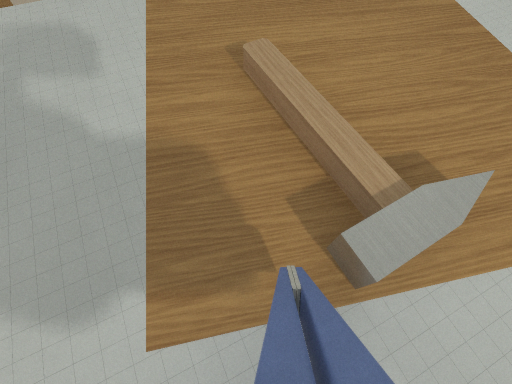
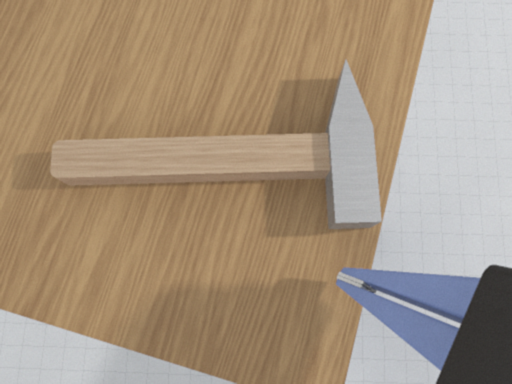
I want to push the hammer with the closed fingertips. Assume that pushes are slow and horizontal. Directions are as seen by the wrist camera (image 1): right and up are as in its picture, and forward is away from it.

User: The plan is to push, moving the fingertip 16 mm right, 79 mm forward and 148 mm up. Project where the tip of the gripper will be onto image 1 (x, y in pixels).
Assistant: [296, 55]

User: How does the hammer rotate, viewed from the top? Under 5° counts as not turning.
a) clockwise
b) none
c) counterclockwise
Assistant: a
